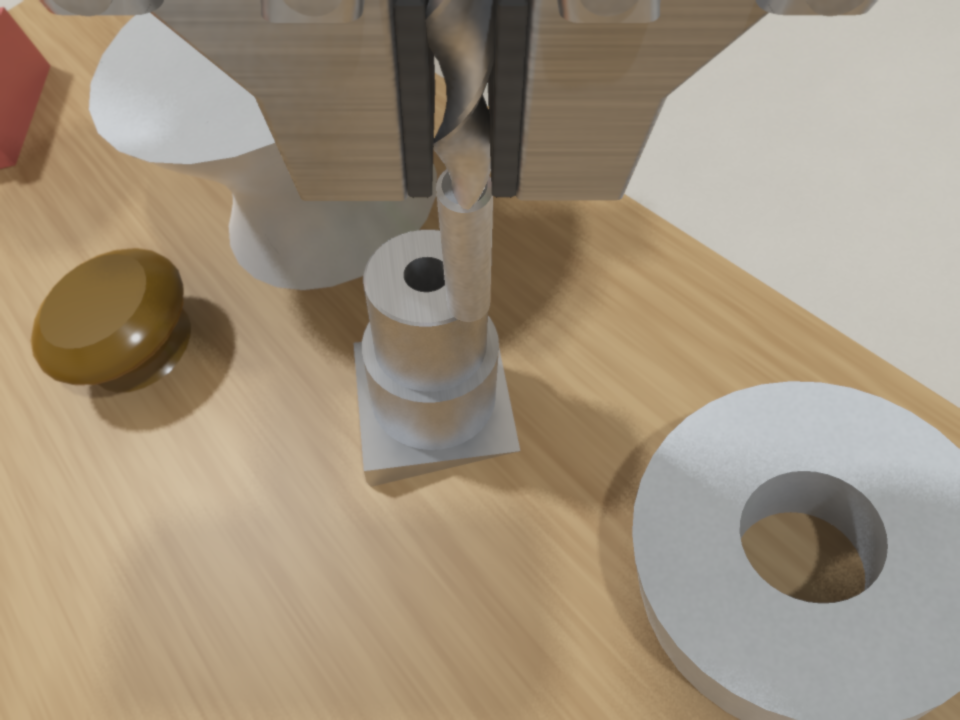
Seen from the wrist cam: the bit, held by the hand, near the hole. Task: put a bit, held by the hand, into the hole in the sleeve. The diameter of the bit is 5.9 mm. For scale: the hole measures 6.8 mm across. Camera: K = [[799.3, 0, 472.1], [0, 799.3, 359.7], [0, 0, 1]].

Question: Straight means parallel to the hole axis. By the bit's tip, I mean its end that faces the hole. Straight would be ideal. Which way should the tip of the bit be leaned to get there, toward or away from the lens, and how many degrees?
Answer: Toward the lens, 13.9°
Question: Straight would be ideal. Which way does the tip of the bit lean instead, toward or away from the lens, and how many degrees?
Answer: Away from the lens, 13.9°
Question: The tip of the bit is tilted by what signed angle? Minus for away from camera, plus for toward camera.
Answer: -13.9°
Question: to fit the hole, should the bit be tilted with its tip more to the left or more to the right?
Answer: left
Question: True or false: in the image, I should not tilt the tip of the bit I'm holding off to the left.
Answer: False
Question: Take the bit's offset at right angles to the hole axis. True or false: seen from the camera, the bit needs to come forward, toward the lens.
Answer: False
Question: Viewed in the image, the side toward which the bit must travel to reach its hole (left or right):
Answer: Left
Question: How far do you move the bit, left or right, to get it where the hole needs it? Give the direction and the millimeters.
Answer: 5.8 mm left
